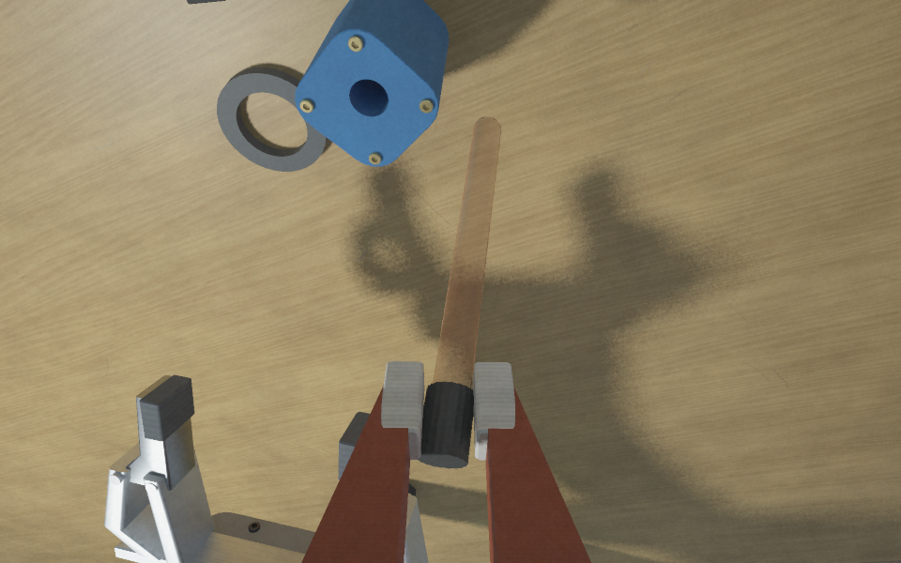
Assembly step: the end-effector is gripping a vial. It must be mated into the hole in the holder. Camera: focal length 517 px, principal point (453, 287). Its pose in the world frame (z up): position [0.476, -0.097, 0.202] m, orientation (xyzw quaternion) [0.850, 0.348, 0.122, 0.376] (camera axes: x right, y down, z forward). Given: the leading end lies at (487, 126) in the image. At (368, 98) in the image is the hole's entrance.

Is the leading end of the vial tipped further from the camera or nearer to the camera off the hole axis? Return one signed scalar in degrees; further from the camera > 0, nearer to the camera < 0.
-11
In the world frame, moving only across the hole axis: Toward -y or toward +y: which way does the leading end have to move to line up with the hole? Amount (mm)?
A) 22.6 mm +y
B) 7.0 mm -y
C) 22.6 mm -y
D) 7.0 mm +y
C
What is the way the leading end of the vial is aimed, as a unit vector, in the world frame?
[-0.07, 0.18, -0.98]
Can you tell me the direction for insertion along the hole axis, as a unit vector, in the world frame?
[0.00, 0.00, -1.00]
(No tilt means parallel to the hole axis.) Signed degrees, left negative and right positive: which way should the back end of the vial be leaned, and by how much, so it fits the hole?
+2°
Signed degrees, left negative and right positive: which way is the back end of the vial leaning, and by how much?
-2°
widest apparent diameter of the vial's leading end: 25 px
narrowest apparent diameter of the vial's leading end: 20 px
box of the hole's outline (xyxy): [349, 79, 388, 116]
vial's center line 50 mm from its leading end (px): (469, 262)
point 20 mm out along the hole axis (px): (357, 132)
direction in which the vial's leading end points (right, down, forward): [0.13, -0.83, 0.55]
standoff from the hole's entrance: 9.2 mm
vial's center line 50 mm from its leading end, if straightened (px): (485, 238)
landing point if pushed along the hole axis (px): (488, 111)
